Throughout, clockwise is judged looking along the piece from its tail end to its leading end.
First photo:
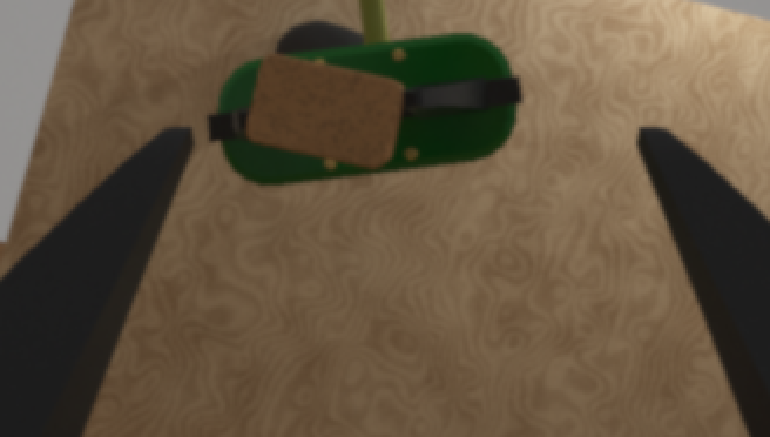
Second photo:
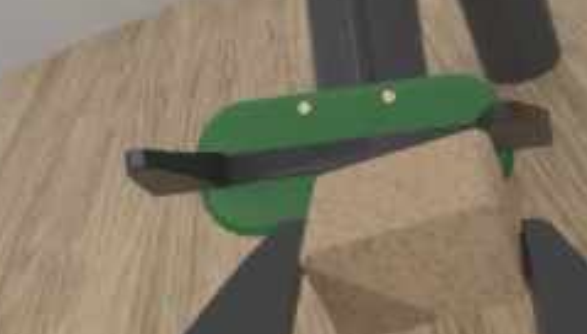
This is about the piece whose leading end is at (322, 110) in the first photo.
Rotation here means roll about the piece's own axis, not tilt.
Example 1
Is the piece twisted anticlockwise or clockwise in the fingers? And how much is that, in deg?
anticlockwise, 19 deg
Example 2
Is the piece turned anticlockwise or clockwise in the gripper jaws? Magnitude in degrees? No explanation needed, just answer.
anticlockwise, 19 deg
